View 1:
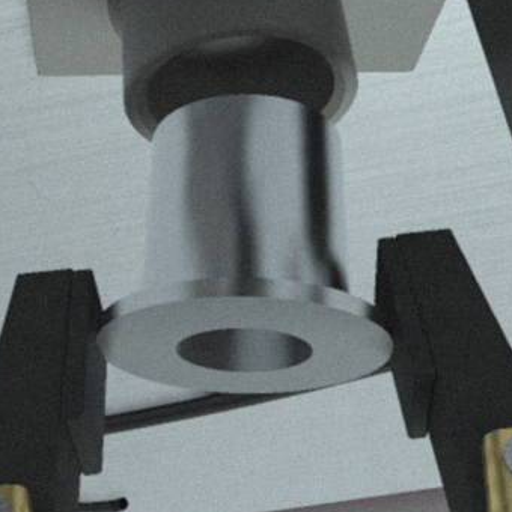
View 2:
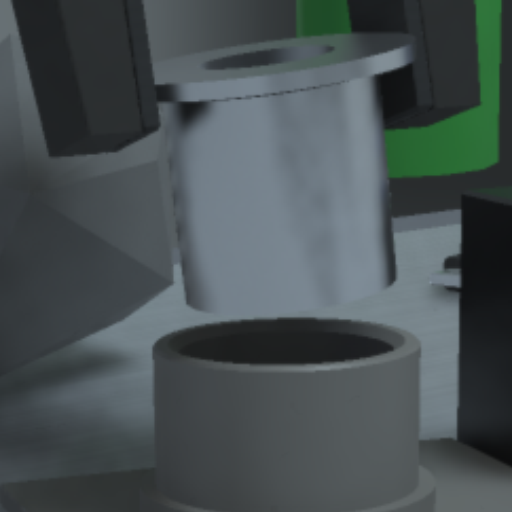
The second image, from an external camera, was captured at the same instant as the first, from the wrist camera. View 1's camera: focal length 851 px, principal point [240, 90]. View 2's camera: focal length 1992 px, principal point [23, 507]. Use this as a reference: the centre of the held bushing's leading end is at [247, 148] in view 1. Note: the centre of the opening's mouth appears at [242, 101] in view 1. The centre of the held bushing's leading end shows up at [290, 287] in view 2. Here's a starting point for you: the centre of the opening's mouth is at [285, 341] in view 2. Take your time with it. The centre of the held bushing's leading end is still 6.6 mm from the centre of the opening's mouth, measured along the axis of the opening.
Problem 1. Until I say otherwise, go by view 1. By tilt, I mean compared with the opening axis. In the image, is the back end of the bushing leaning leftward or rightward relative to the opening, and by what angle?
Leftward, 6°
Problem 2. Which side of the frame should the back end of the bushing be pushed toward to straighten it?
Right
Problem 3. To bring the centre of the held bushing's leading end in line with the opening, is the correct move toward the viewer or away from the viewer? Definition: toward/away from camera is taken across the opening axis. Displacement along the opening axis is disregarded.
Toward
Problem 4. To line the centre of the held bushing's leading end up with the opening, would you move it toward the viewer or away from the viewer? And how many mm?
Toward, 1.2 mm
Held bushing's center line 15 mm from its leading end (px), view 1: [245, 252]
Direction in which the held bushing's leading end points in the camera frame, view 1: [0.02, -0.82, 0.57]
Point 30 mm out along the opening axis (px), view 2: [284, 87]
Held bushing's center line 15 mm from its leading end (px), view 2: [277, 162]
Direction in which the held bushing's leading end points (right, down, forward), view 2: [0.14, 0.94, 0.31]
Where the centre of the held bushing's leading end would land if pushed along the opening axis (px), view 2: [290, 342]
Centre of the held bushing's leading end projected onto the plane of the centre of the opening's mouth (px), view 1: [242, 106]
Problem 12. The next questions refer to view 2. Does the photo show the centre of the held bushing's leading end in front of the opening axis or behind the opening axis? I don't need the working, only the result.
In front
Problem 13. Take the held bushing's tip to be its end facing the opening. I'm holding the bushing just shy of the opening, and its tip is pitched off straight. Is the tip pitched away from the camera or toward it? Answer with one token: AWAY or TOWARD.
AWAY
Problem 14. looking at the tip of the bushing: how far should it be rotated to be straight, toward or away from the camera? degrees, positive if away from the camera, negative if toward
-3°
